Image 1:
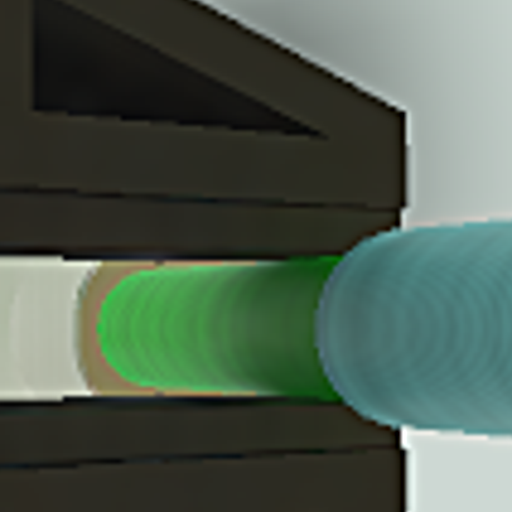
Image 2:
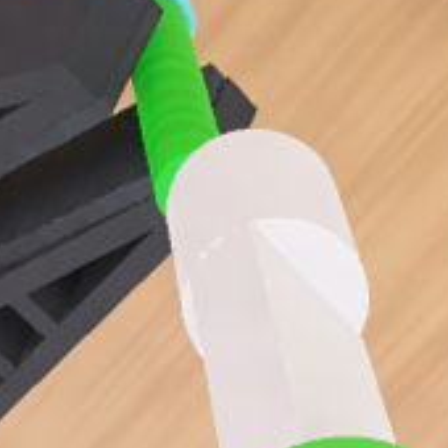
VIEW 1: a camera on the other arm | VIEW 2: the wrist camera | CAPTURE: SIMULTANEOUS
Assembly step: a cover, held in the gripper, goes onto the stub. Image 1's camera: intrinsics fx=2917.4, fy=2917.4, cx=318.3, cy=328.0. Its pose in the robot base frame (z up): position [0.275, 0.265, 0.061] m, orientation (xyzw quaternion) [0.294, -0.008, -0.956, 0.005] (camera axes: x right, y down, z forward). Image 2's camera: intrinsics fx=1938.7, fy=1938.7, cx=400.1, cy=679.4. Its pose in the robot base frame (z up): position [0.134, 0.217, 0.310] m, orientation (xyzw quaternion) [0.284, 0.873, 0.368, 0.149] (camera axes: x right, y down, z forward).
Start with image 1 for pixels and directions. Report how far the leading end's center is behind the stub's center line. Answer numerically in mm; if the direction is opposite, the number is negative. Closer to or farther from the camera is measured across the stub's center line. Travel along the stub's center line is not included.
4
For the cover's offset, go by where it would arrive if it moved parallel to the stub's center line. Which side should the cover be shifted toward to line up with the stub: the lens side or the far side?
the lens side
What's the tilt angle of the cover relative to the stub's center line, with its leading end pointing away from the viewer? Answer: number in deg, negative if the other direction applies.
1.4
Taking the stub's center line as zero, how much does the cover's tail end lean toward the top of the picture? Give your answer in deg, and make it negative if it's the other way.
0.5
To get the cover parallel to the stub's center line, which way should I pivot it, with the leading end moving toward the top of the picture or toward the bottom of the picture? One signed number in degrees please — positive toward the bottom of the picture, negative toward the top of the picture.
-0.5
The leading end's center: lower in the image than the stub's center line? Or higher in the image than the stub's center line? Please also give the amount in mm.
0 mm
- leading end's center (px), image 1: [182, 329]
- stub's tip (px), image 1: [154, 328]
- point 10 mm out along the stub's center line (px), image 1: [105, 328]
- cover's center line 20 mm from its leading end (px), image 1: [85, 326]
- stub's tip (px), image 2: [194, 190]
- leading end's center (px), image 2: [252, 209]
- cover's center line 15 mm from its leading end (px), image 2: [278, 310]
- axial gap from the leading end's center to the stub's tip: 10 mm
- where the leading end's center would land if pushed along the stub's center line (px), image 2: [236, 153]
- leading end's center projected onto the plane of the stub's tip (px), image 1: [236, 329]
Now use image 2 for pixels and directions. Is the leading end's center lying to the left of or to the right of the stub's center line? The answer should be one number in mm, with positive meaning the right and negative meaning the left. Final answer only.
4
